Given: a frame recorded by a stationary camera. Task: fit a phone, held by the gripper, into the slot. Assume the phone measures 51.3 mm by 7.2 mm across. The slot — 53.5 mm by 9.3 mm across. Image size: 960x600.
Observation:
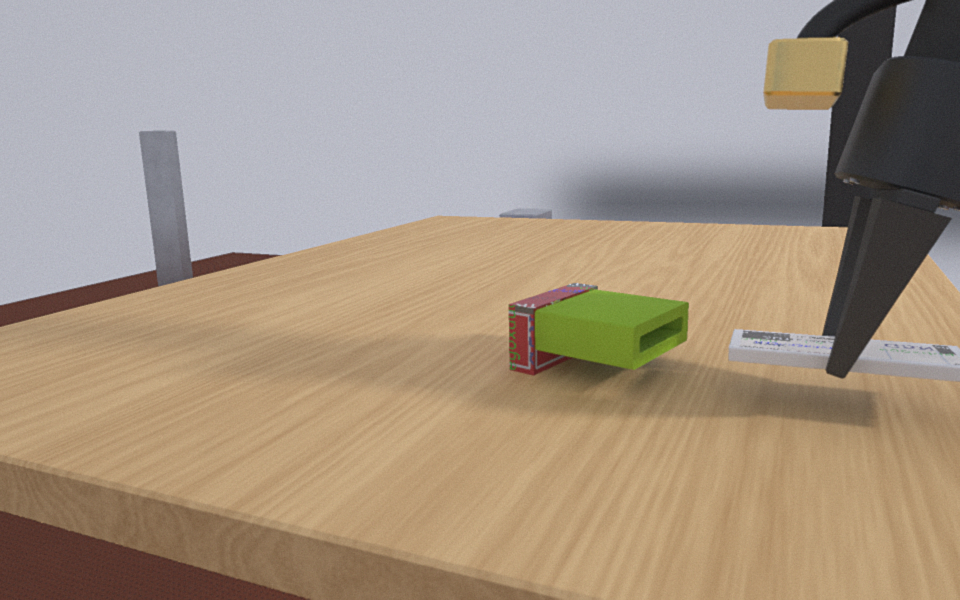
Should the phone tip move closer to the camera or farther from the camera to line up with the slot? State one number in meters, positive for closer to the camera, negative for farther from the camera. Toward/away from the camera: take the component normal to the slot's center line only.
0.0027
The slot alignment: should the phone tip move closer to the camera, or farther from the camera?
closer
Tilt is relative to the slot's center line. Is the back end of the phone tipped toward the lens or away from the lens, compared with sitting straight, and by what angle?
Away from the lens, 17°
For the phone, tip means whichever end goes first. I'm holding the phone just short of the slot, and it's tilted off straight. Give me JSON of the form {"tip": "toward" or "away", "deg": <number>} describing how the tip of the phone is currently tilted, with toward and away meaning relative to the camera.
{"tip": "toward", "deg": 17}
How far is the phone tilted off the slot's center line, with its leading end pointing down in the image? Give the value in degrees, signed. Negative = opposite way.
5
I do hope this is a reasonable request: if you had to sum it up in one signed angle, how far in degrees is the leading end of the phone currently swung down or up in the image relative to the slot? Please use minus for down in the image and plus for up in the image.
-5°
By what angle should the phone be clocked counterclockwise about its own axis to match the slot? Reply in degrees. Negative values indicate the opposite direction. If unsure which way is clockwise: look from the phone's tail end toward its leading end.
5
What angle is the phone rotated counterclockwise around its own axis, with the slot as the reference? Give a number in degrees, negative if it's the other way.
-5
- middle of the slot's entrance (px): x=662, y=334
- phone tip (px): x=731, y=344
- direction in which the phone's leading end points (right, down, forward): [-0.93, -0.07, 0.36]
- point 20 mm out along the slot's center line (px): x=697, y=339
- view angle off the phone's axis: 88°
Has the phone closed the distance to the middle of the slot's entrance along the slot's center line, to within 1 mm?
no
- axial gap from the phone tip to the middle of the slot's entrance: 0.0374 m
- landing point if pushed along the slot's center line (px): x=664, y=332
